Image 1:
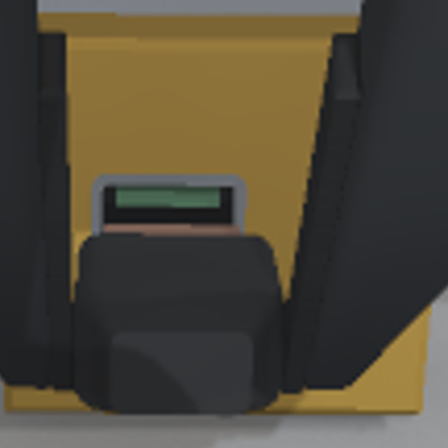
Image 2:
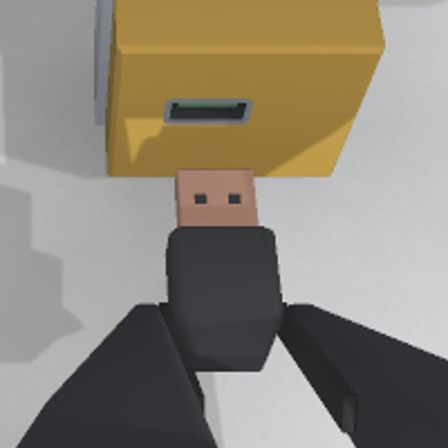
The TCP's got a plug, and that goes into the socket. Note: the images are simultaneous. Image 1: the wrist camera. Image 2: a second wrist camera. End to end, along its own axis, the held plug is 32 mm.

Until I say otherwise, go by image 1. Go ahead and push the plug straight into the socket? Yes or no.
Yes. It's lined up and straight, so push it straight in.
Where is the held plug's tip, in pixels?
(171, 249)
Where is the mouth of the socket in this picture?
(168, 211)
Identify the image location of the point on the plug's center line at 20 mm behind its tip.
(176, 321)
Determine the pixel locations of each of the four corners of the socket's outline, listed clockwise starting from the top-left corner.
(102, 185), (235, 185), (233, 236), (102, 236)
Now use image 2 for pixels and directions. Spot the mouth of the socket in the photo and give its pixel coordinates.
(207, 111)
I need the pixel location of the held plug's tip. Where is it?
(213, 176)
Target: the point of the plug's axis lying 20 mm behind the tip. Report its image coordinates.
(222, 287)
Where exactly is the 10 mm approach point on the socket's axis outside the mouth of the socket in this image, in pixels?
(211, 161)
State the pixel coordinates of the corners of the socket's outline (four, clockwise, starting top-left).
(171, 102), (247, 102), (242, 120), (169, 120)
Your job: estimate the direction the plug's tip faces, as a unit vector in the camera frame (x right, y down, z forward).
[0.00, -0.88, 0.48]
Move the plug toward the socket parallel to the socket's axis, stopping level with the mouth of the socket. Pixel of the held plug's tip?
(207, 111)
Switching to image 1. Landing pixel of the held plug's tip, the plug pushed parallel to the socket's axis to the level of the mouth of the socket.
(168, 210)
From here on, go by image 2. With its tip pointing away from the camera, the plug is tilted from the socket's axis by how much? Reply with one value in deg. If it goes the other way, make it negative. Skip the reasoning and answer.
0.0
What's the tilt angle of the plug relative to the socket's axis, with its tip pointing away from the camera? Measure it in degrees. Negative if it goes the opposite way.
0.0
